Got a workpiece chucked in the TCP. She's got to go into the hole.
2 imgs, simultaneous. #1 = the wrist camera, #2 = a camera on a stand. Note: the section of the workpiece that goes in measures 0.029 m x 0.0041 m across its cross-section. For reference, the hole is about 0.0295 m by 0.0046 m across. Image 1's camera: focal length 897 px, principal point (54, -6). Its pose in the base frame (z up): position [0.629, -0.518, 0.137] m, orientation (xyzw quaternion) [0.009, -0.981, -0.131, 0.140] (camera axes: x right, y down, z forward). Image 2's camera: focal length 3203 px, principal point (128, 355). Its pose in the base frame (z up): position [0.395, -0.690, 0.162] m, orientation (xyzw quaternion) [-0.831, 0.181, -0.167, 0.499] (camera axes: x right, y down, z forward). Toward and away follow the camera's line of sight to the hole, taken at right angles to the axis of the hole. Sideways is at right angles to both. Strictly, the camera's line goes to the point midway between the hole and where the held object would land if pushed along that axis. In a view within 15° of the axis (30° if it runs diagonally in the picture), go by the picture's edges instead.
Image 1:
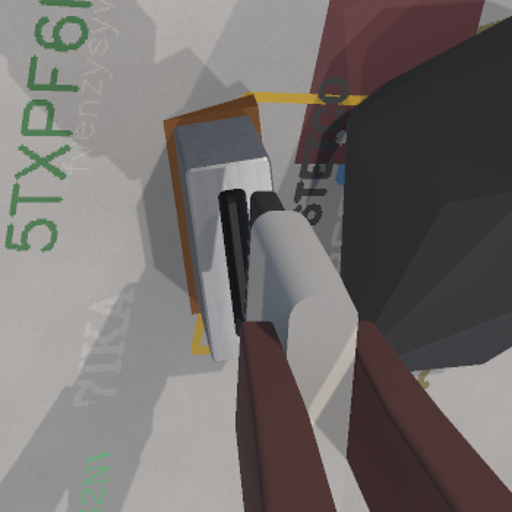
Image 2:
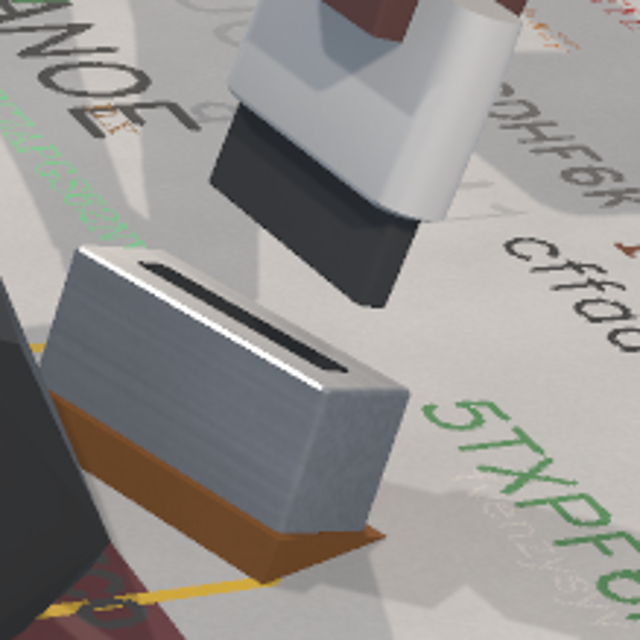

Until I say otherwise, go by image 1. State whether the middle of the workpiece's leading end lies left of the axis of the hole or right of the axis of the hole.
right

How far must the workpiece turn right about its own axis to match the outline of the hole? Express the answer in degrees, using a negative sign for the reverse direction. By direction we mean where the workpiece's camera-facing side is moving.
-10

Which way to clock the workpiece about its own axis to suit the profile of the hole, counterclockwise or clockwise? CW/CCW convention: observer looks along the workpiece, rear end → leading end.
counterclockwise

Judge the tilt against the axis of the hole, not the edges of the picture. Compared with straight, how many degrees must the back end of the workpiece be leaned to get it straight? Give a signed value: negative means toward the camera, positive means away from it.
+5°

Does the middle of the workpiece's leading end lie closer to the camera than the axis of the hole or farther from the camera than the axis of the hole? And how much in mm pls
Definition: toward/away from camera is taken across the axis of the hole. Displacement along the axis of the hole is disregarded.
closer, 5 mm

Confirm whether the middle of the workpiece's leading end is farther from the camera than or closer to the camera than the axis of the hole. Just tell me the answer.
closer

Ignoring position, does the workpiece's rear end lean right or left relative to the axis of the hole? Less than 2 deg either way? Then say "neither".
neither

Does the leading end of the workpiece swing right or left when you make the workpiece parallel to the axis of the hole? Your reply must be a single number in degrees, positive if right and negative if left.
1
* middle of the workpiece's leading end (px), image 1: (258, 276)
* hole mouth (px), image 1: (240, 265)
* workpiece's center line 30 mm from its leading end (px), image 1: (312, 405)
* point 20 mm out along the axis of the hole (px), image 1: (268, 346)
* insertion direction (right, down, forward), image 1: [-0.01, -0.32, 0.95]
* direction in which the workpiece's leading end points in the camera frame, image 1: [0.00, -0.23, 0.97]
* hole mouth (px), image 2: (240, 315)
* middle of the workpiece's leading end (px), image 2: (293, 243)
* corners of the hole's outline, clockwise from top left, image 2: (132, 261), (161, 263), (354, 372), (325, 371)
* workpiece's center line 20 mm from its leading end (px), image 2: (366, 64)
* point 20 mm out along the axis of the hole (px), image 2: (300, 135)
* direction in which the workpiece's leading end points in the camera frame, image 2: [-0.35, 0.88, 0.32]
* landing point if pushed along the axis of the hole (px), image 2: (263, 333)
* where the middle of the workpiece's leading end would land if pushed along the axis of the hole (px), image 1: (245, 239)
